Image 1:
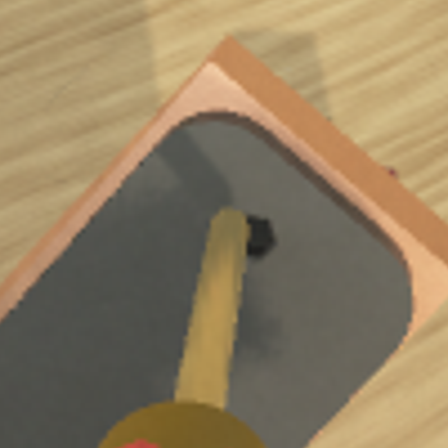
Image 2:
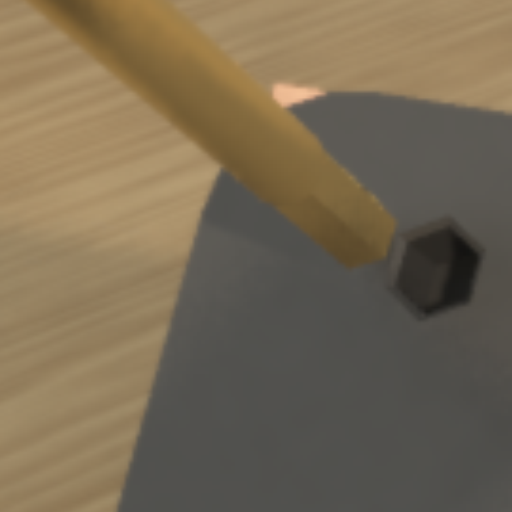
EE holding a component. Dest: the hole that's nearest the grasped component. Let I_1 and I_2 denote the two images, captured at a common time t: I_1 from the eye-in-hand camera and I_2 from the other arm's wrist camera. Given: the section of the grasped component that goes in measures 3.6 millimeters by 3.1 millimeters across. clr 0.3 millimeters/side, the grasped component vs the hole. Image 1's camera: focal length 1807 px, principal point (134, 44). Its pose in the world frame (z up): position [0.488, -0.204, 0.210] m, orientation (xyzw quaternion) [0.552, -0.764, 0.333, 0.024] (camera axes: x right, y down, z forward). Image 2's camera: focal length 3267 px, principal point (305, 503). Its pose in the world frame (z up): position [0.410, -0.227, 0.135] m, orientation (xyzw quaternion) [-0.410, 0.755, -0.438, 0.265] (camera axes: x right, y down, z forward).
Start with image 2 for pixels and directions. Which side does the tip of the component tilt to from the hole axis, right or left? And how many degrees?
3 deg left
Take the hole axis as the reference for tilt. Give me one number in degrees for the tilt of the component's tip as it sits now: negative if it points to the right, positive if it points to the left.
+3°
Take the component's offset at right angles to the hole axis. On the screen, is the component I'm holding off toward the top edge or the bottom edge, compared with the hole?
top
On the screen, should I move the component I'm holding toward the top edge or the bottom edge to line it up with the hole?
bottom
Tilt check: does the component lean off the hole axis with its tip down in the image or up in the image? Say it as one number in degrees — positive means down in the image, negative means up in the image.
-1
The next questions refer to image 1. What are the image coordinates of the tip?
(230, 224)
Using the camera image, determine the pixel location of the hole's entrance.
(251, 237)
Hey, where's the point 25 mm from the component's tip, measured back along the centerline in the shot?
(215, 311)
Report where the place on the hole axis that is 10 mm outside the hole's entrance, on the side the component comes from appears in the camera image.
(243, 265)
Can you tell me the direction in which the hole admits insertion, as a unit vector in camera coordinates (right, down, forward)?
[0.14, -0.14, 0.98]
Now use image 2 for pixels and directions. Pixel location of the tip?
(361, 233)
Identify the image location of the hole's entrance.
(434, 268)
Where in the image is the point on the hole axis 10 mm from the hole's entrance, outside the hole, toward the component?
(352, 200)
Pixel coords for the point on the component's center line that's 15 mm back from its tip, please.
(243, 128)
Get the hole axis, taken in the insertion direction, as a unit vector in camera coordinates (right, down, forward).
[0.39, 0.22, 0.89]
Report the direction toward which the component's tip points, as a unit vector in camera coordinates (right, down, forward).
[0.34, 0.21, 0.92]
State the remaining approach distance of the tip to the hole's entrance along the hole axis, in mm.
2.9 mm
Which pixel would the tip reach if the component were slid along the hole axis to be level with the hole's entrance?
(385, 252)
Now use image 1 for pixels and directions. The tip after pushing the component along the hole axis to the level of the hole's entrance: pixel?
(233, 217)
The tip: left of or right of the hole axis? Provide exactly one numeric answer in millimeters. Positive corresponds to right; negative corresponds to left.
-1.8
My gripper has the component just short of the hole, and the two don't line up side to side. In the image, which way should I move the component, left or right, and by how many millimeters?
Right, 1.8 mm
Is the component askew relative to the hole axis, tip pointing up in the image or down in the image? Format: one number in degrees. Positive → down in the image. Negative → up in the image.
-2
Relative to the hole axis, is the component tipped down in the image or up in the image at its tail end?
down
